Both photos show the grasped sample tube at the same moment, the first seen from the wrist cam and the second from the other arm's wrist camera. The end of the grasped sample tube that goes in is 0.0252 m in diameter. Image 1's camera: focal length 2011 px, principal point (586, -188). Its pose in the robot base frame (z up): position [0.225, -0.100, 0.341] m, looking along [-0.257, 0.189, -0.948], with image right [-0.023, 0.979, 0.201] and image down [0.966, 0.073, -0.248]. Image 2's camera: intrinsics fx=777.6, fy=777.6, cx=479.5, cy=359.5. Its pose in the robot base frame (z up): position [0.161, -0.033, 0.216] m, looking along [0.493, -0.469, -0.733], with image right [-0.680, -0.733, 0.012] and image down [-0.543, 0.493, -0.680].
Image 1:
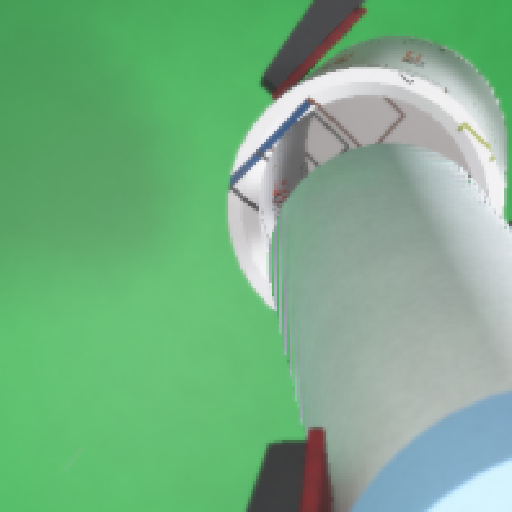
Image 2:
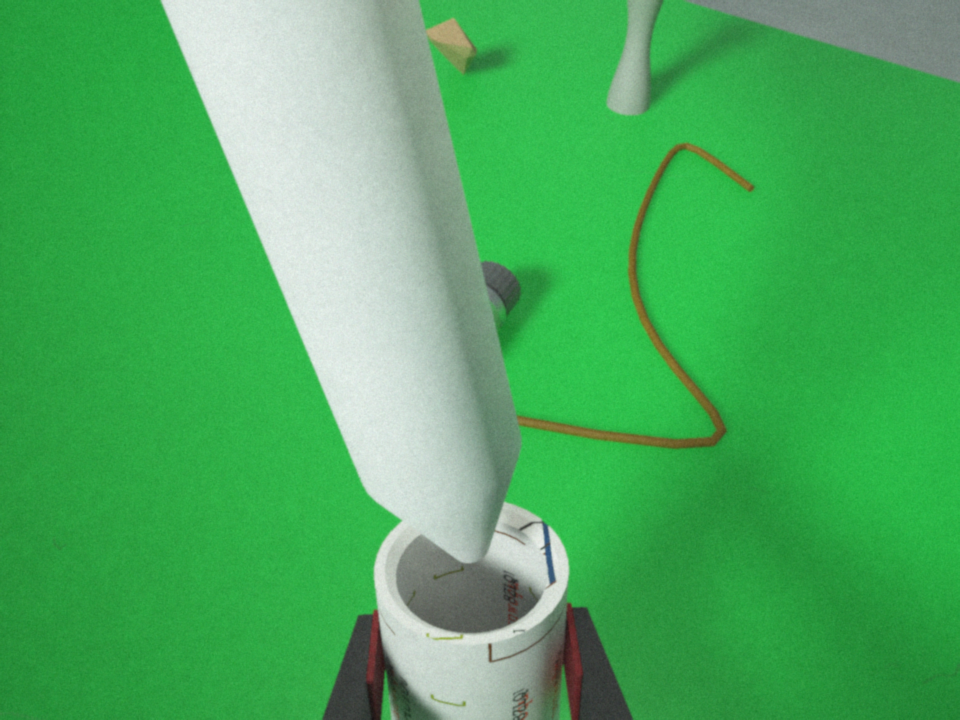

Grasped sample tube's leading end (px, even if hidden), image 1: (362, 209)
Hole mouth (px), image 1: (365, 205)
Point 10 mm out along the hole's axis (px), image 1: (358, 218)
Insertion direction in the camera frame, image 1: [-0.03, 0.04, 1.00]
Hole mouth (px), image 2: (471, 563)
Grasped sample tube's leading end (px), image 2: (471, 547)
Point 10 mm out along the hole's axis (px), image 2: (470, 520)
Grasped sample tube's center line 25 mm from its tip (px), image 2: (436, 439)
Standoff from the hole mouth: 4 mm
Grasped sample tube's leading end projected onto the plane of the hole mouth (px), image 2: (471, 564)
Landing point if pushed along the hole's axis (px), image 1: (365, 204)
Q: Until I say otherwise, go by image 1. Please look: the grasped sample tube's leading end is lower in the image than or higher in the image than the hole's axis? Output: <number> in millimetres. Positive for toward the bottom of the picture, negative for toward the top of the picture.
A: 0
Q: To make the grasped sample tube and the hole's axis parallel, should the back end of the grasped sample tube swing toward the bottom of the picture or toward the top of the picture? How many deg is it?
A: 5° up
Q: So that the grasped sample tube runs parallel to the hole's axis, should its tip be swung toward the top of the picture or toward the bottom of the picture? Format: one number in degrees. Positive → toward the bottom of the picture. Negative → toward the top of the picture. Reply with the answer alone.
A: 5
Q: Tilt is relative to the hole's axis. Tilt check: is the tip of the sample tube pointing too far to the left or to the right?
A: left
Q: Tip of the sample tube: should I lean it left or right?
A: Right.
